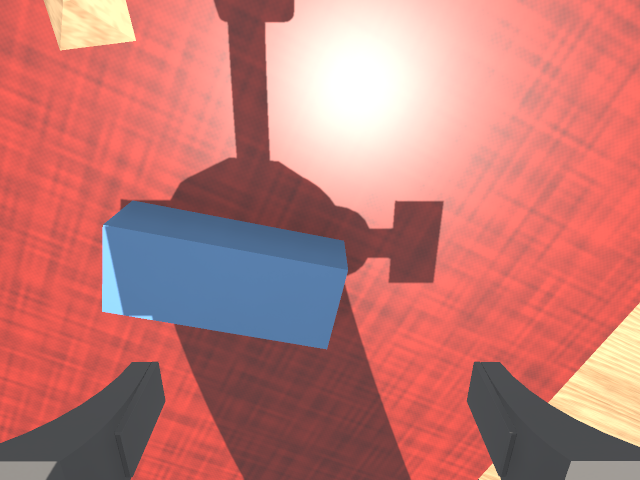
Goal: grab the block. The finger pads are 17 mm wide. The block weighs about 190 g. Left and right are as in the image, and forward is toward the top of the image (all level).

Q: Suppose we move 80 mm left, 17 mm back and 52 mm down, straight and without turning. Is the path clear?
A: Yes.
